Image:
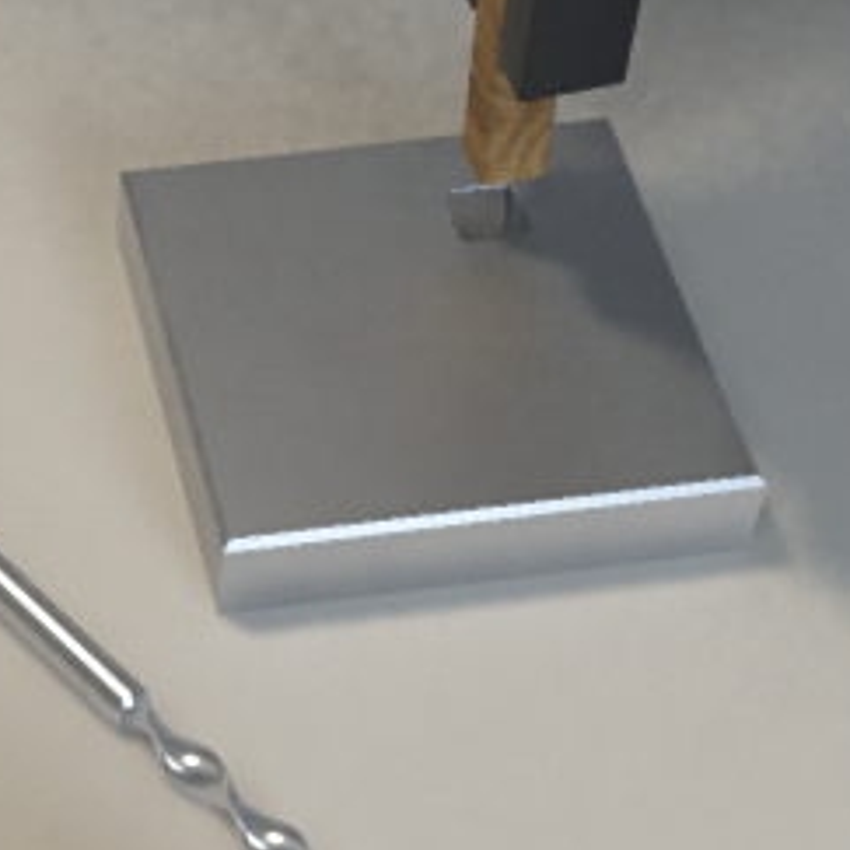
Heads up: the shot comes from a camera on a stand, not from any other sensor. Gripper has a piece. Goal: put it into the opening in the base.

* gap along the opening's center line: 9.3 mm
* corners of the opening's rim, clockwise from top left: (441, 192), (512, 184), (532, 234), (460, 242)
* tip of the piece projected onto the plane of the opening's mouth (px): (494, 212)
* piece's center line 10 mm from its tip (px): (511, 96)

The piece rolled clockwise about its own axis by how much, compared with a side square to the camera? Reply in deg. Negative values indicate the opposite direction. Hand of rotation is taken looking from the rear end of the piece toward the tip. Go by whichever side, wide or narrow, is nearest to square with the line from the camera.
-23
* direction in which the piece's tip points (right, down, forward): [0.06, 0.62, 0.79]
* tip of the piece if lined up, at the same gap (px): (496, 158)
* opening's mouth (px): (486, 213)

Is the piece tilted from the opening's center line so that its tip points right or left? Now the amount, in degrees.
3 degrees right

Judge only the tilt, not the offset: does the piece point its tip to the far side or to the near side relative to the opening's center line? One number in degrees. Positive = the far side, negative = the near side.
1
